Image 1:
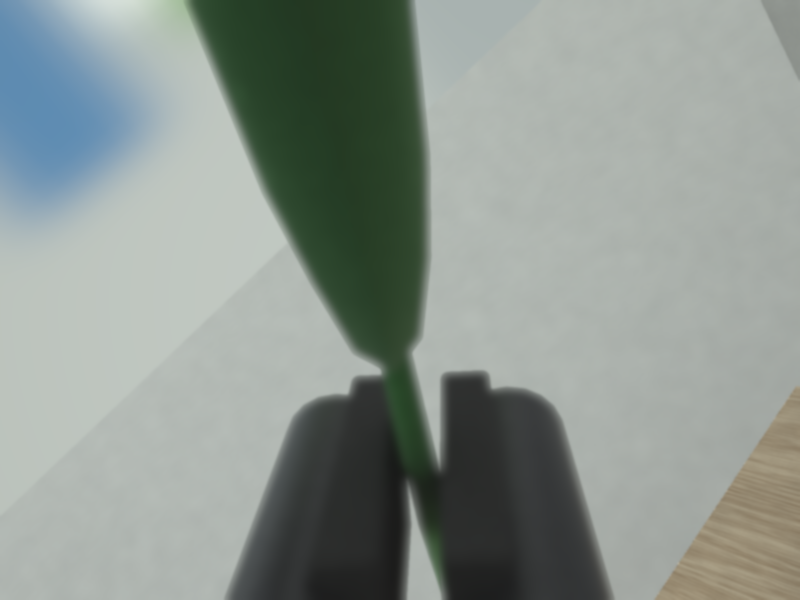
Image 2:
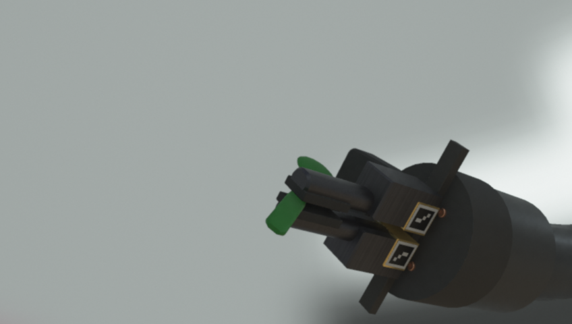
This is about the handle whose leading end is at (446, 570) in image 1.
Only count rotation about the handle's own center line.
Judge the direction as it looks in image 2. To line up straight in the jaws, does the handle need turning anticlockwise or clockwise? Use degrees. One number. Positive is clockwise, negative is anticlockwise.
-11
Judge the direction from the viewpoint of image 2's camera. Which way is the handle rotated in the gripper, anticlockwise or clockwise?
Clockwise
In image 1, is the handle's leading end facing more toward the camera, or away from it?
Away
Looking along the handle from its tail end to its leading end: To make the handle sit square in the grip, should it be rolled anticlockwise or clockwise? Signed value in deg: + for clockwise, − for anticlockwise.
11
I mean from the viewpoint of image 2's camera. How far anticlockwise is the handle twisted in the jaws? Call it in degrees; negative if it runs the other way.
-11
